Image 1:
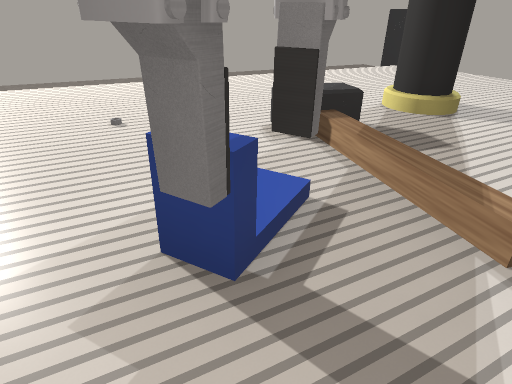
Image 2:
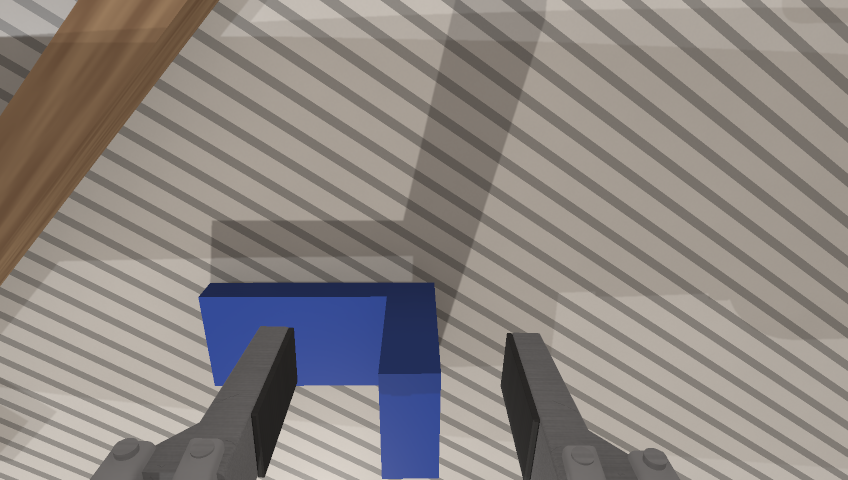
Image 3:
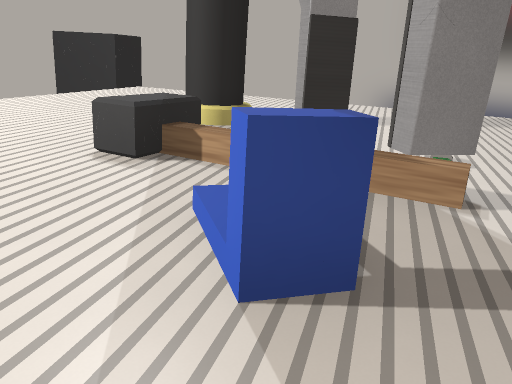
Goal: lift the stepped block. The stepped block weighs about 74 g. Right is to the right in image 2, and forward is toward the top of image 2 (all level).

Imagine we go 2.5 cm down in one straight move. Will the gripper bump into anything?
No.
